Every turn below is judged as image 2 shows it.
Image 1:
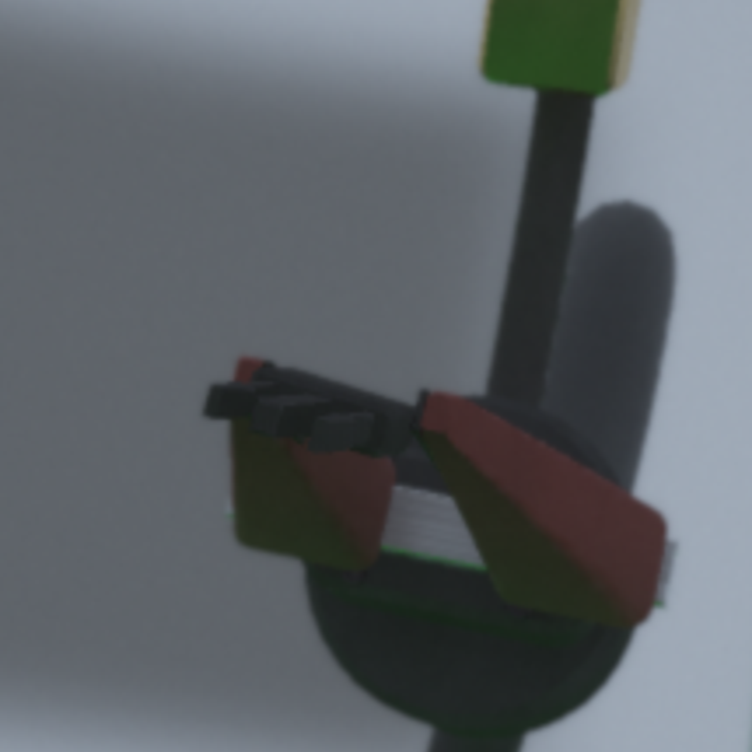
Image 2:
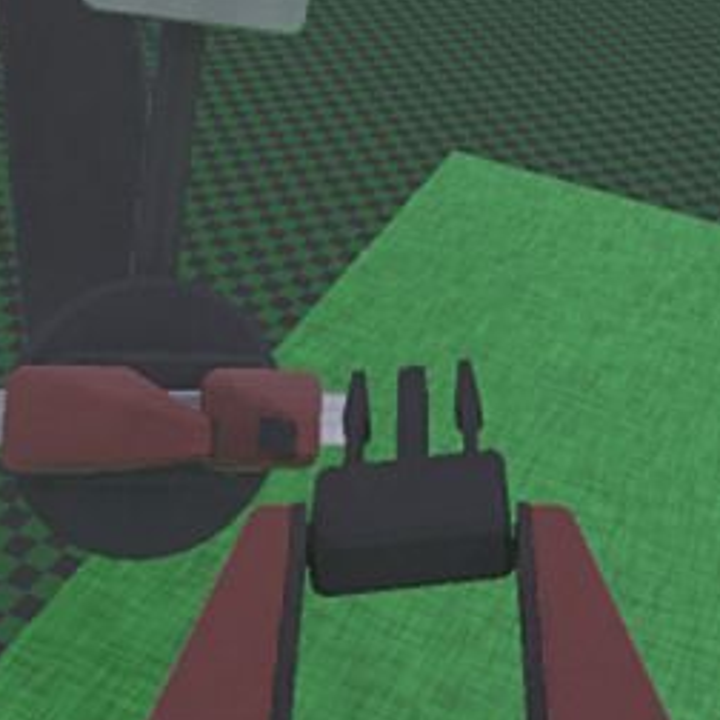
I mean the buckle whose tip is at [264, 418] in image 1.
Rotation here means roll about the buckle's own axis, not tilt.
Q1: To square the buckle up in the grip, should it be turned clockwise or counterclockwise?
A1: clockwise

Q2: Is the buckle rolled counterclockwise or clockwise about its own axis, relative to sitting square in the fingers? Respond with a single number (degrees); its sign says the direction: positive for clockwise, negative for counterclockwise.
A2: -7
